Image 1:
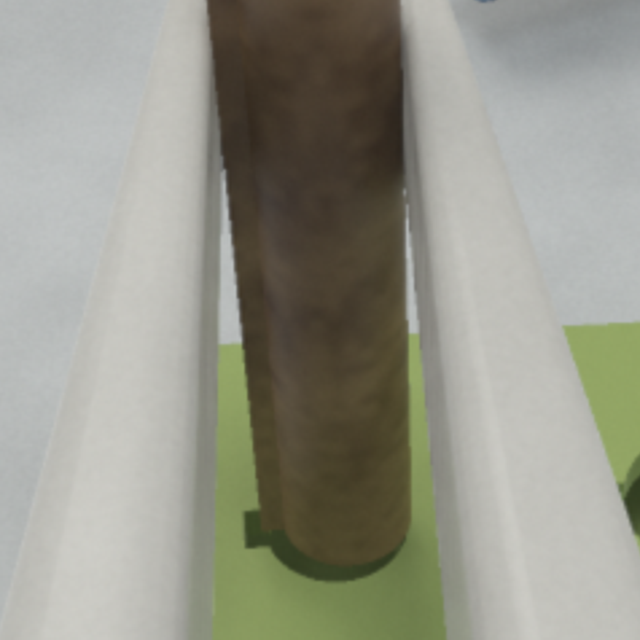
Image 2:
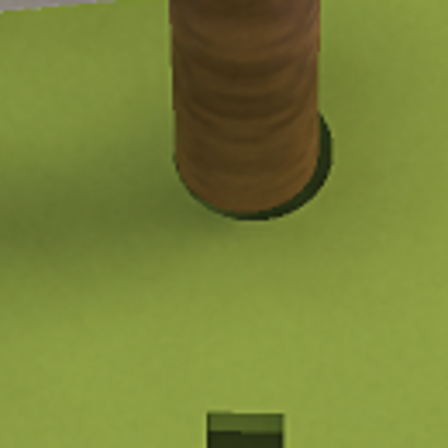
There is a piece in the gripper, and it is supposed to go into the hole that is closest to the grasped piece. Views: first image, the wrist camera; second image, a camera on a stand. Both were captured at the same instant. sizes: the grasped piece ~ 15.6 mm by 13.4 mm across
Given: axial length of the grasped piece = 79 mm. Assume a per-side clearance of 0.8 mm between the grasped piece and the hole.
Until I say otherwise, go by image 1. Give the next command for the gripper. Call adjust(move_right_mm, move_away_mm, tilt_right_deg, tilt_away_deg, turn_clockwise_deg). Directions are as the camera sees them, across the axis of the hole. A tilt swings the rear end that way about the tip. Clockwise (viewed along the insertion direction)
adjust(-1.2, 0.6, 1, 1, -1)
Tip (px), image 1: (347, 513)
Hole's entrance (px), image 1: (336, 524)
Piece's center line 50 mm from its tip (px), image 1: (325, 130)
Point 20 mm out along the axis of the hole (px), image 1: (331, 389)
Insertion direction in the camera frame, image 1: [0.03, 0.79, 0.61]
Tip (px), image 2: (246, 149)
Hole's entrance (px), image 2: (253, 150)
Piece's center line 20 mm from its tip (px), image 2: (244, 37)
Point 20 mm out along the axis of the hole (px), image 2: (253, 43)
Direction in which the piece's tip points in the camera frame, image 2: [0.00, 0.46, 0.89]
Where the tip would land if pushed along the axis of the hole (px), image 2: (246, 161)
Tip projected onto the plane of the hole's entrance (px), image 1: (347, 528)
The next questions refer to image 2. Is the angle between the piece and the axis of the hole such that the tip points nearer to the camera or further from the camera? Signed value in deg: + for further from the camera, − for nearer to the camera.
-1
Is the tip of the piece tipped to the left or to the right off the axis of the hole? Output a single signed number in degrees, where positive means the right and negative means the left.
0
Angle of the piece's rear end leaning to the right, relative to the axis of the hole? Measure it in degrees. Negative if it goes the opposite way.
0
